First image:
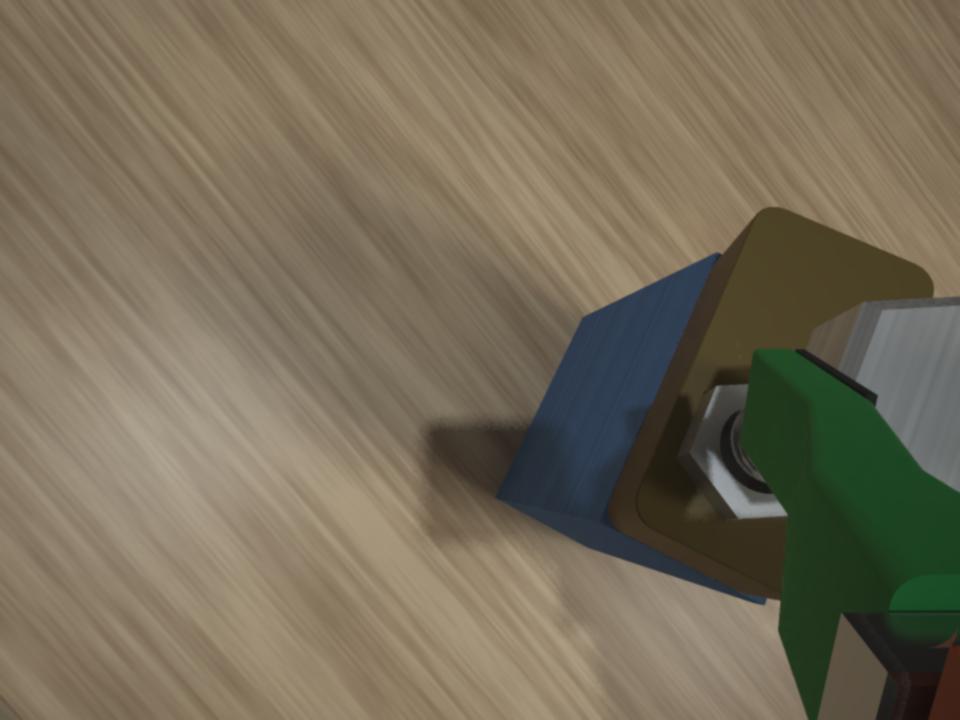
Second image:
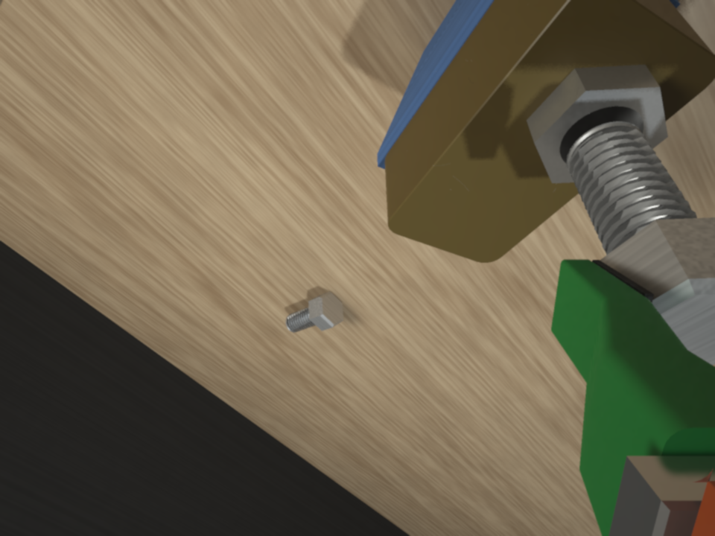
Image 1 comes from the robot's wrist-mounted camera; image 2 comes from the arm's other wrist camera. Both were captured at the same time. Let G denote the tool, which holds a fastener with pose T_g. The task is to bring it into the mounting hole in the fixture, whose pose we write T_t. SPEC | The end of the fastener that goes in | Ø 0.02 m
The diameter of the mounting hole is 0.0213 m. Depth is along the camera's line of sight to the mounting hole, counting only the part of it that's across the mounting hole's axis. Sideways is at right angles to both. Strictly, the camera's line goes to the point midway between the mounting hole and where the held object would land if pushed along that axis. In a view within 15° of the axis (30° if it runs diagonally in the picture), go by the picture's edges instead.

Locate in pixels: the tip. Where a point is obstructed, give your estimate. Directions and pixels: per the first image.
(771, 442)
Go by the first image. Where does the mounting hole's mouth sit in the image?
(765, 448)
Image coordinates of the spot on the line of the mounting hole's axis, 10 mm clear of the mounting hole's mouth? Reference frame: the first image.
(784, 441)
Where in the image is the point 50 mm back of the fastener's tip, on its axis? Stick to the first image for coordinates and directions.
(917, 408)
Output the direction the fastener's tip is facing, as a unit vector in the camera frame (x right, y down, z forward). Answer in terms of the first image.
[0.00, 0.22, 0.97]
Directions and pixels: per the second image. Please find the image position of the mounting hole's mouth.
(600, 139)
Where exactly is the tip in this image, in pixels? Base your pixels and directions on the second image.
(603, 151)
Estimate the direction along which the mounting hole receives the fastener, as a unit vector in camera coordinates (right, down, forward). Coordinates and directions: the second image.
[0.00, -0.80, 0.59]
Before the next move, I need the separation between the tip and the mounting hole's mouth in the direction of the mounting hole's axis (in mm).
4 mm
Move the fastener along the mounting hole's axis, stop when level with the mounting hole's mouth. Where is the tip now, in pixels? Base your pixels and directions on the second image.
(599, 142)
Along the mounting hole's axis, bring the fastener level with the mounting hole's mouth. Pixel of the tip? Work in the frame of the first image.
(764, 444)
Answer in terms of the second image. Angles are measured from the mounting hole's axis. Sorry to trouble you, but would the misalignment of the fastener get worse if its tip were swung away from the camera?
Yes
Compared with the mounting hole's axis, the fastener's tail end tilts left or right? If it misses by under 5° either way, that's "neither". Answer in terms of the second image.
neither
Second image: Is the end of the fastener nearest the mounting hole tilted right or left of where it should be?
left
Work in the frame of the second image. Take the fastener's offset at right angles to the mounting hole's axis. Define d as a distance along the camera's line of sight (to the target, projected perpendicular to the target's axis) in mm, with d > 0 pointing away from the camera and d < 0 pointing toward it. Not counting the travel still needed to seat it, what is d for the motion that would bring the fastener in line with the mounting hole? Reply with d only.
-1
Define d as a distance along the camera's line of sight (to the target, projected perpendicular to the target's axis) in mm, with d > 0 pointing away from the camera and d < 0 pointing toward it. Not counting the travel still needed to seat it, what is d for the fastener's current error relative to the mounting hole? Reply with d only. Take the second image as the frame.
1
